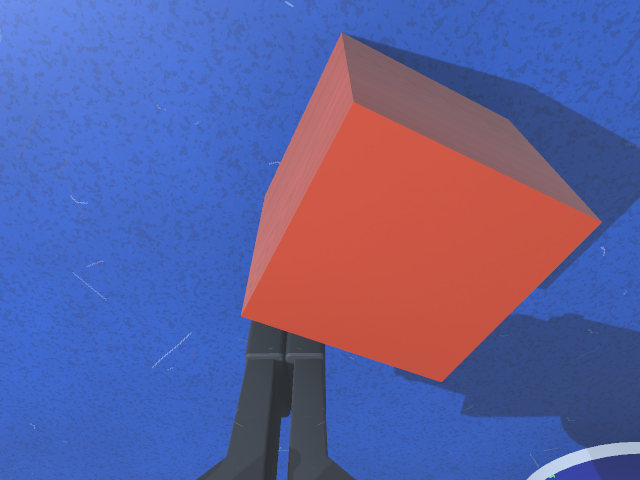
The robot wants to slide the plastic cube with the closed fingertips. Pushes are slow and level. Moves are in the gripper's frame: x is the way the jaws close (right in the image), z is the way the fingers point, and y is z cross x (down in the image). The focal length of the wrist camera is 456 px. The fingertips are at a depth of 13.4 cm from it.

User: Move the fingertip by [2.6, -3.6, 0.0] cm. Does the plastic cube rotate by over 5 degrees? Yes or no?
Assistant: Yes

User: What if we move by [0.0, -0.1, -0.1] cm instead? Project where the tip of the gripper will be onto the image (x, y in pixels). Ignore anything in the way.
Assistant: [292, 319]
